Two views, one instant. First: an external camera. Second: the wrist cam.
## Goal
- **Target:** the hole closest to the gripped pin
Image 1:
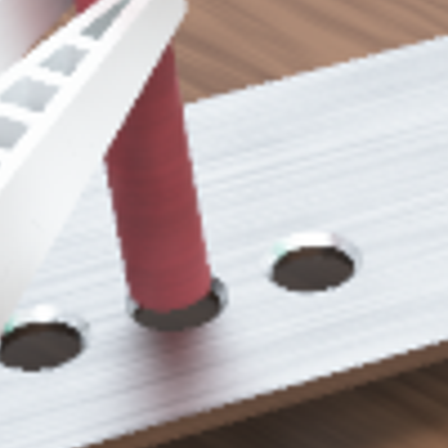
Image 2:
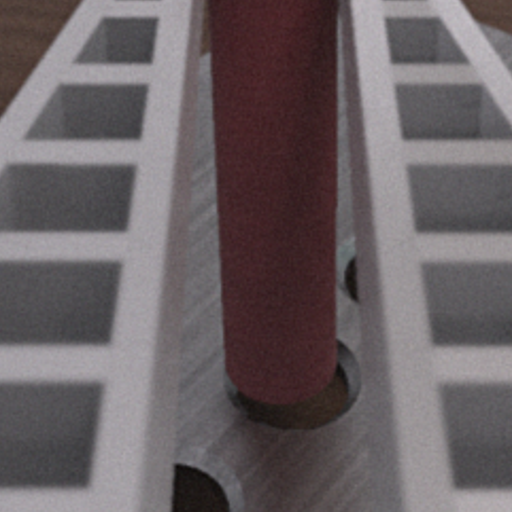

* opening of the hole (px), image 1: x=177, y=300
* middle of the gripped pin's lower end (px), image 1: x=169, y=284
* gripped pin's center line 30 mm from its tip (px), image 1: x=143, y=136
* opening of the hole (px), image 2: x=292, y=376
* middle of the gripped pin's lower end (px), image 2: x=280, y=358
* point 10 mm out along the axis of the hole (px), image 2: x=293, y=313
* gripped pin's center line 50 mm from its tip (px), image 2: x=273, y=16
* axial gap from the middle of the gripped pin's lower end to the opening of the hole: 2.3 mm
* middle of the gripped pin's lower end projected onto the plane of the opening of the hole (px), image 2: x=280, y=373
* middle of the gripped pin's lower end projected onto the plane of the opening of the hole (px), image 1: x=171, y=295
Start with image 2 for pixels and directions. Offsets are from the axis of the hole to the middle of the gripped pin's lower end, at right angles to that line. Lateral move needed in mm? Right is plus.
1.5 mm
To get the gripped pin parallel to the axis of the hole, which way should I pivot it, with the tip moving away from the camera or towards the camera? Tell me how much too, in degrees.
towards, 2 degrees
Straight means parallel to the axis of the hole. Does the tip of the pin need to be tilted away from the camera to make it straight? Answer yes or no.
no
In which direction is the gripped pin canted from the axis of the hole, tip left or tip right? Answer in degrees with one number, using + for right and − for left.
1
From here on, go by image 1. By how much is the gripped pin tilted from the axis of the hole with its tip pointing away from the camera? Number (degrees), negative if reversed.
1
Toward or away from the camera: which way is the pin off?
Away from the camera
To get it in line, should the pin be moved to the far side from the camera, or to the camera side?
To the camera side, 1.3 mm.
